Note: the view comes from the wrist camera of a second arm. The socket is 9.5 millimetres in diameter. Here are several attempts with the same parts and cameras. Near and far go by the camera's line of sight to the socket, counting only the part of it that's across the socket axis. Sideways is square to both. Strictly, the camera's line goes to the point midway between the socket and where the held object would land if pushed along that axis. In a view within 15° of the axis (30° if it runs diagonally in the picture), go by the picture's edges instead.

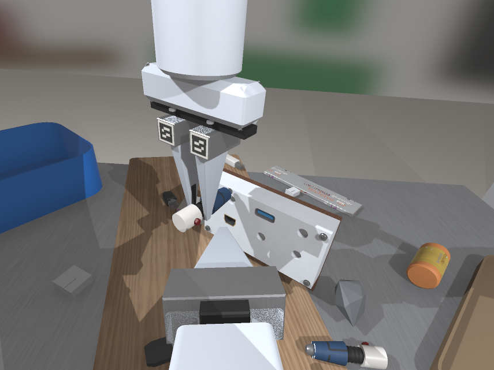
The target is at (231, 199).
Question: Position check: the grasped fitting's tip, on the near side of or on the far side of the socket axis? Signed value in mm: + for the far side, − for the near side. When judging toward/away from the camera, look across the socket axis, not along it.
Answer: -10.6
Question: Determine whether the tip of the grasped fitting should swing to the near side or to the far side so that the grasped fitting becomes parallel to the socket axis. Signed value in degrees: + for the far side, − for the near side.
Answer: 3
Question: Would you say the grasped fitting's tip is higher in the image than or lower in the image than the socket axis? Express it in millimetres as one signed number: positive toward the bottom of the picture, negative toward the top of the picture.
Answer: -8.0
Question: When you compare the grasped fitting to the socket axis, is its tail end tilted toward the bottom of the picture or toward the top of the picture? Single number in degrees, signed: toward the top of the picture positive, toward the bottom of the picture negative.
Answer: 3

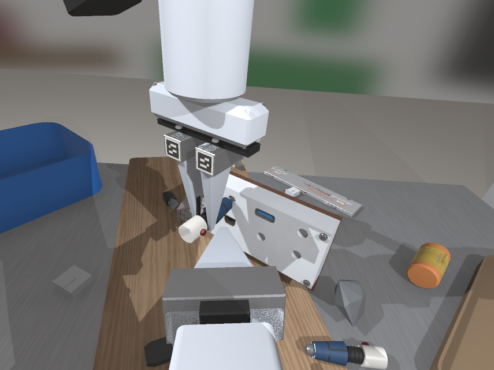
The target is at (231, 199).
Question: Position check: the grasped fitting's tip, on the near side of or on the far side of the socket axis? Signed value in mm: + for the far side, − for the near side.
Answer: 0.0
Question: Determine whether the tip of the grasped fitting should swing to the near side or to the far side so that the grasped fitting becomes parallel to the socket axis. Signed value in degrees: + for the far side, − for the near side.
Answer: 0
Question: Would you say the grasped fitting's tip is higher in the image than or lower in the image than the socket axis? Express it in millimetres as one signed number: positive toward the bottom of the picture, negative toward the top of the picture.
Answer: 0.0
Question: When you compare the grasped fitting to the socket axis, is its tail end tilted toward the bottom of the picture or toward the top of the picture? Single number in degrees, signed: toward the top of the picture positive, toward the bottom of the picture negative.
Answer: 0

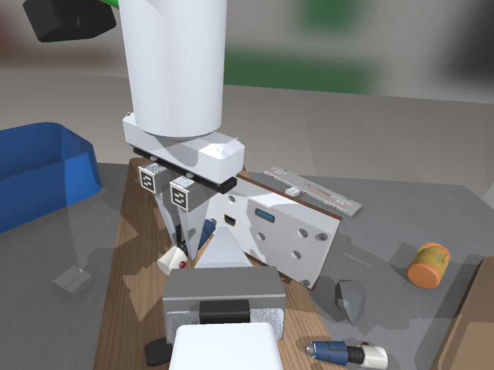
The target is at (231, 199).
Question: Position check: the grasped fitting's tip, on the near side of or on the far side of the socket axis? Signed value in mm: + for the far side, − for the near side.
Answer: 7.2
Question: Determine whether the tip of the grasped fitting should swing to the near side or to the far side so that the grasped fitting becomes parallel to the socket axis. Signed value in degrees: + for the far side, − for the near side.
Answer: 7
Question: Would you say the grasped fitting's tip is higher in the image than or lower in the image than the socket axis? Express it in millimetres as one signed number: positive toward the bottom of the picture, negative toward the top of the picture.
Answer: 6.0
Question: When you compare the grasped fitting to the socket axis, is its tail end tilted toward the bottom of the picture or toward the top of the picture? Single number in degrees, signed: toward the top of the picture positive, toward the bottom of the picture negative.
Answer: -5

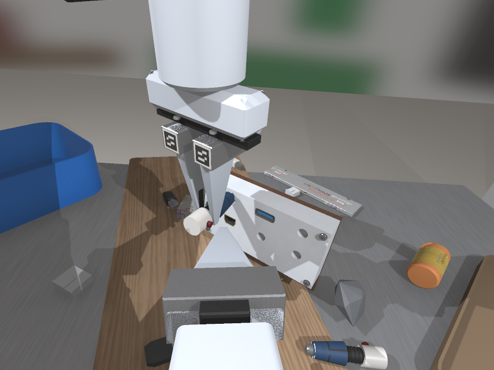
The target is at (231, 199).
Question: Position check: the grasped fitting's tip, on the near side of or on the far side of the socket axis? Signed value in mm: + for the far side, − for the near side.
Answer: -4.8
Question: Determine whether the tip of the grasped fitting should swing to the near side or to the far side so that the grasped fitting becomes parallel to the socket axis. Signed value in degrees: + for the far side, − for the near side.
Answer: -7
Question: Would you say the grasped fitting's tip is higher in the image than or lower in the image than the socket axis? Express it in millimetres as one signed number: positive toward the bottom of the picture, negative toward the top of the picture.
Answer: -3.4

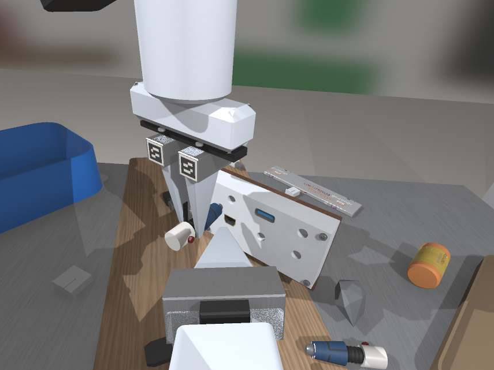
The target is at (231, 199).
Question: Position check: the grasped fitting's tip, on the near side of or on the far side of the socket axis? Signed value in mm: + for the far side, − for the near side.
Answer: 0.2
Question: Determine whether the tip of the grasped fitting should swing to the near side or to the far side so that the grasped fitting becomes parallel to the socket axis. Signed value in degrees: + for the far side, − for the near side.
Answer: -3
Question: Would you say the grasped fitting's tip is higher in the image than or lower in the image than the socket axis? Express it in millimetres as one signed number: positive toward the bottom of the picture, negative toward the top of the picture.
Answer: -1.5
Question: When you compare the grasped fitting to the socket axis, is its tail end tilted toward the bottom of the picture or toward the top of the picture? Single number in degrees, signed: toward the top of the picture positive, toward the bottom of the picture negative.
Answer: 0

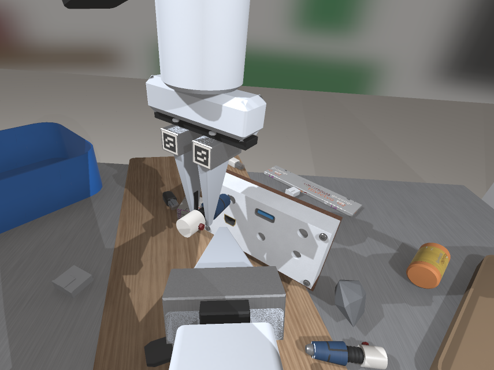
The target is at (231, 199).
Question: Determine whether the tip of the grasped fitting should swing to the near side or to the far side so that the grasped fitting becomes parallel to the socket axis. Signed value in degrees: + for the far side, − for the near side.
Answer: -2
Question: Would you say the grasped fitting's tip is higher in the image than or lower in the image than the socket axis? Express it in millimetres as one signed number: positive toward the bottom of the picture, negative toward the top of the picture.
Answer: -3.9
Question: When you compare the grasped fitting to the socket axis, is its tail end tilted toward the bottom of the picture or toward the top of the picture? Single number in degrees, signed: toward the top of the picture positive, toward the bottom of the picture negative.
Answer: 1

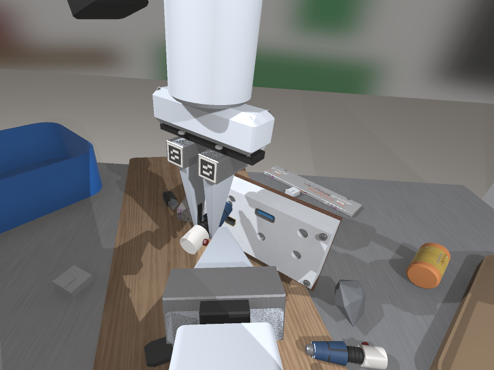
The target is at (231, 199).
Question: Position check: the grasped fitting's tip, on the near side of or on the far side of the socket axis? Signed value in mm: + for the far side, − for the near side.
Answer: -3.8
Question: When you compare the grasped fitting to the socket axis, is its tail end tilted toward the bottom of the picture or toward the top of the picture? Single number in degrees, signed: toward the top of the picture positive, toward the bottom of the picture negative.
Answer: -6

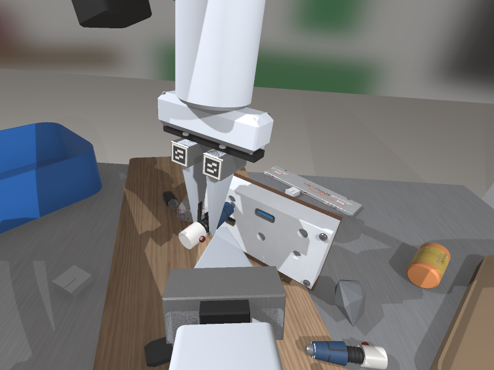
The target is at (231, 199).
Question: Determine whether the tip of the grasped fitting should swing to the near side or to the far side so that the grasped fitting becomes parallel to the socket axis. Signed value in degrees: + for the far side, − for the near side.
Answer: 6
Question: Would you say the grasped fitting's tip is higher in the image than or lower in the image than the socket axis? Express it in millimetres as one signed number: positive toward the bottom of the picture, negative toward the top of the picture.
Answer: 4.6
